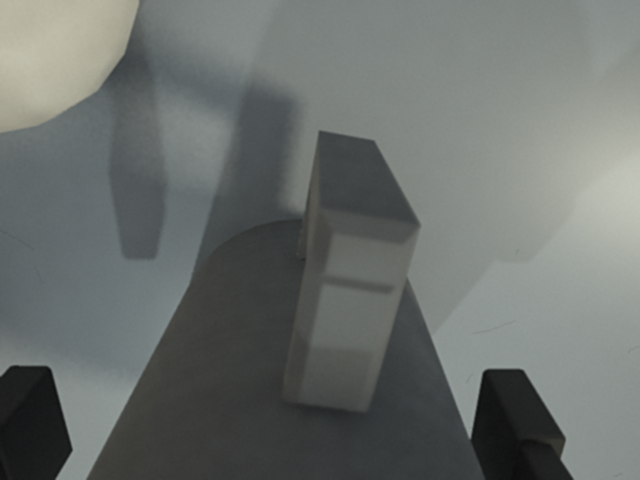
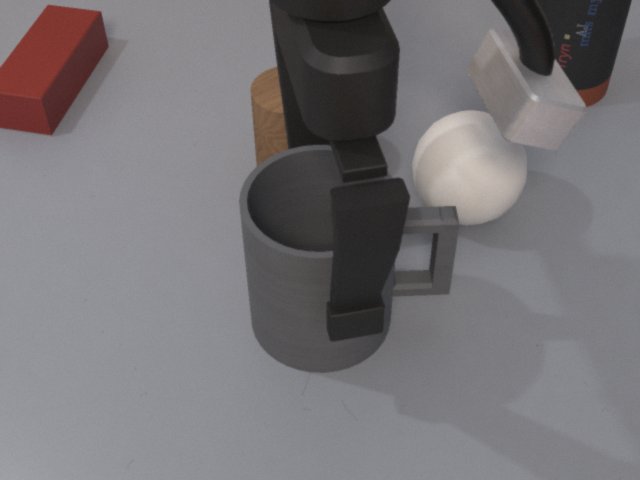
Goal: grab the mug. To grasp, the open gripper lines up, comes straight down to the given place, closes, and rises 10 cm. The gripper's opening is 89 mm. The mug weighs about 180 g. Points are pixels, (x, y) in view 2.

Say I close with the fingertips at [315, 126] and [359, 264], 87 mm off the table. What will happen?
The fingers miss it, and close on air.
